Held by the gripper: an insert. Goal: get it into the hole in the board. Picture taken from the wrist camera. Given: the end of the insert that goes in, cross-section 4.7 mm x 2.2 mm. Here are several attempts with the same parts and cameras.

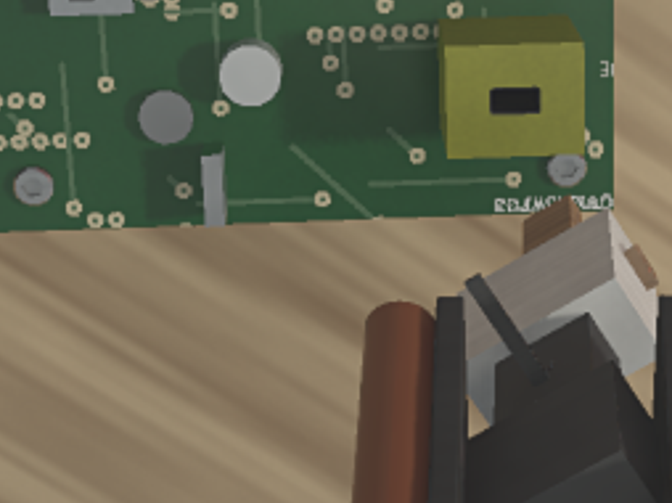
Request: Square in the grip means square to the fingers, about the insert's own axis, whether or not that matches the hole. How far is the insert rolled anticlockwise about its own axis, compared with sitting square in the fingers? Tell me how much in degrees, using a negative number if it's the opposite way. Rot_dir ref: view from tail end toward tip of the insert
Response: 31

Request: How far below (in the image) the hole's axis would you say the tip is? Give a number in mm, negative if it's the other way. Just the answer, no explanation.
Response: 1.1

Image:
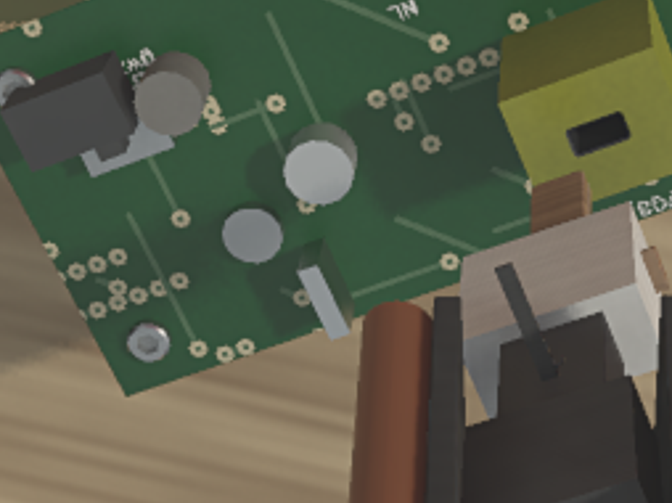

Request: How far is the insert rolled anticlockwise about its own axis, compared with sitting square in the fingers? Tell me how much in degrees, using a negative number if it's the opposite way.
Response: 20

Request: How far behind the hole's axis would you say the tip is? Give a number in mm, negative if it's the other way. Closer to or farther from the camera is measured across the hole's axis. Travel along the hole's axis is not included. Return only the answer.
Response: 1.4

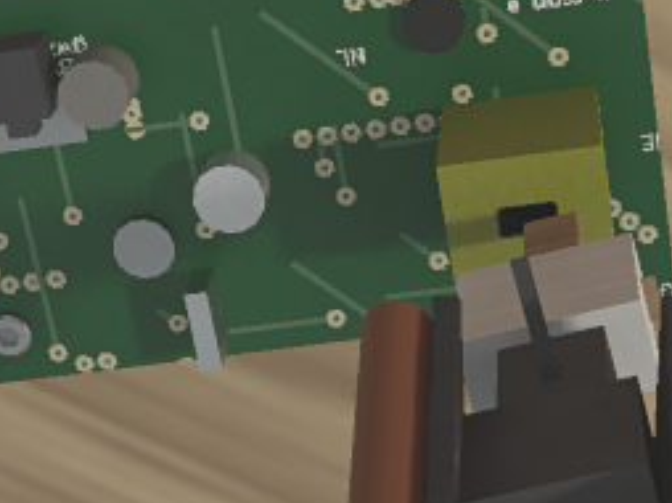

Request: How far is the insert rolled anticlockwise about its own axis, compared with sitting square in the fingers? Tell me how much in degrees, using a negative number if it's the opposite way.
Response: 14

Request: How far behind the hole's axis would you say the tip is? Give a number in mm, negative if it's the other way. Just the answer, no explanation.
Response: -0.2

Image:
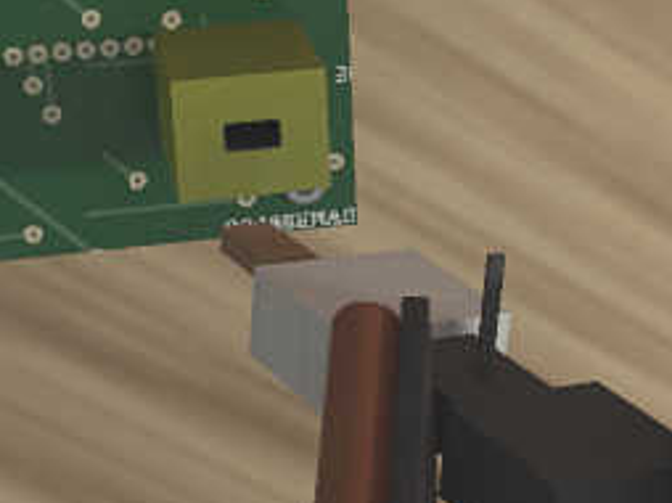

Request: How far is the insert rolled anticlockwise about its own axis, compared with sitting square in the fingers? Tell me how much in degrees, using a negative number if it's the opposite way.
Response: -8
